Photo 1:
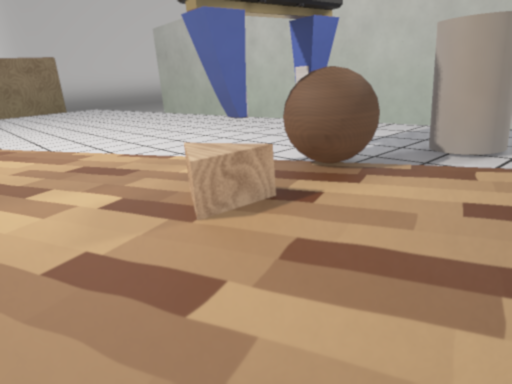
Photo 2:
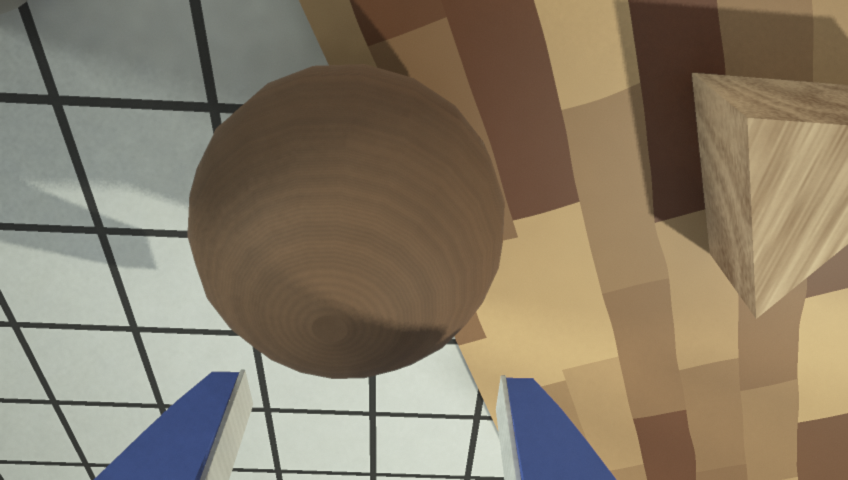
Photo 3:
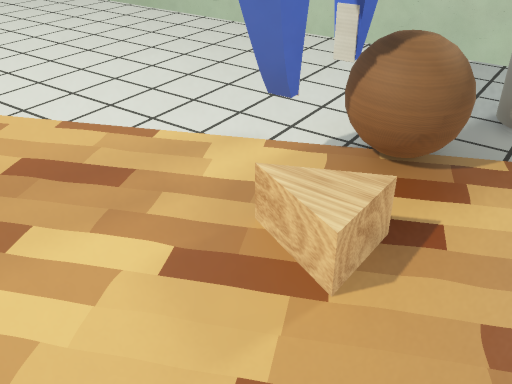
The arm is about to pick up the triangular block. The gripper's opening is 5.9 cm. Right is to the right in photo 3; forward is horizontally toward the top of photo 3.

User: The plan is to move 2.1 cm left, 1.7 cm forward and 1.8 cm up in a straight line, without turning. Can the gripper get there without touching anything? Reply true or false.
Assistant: true
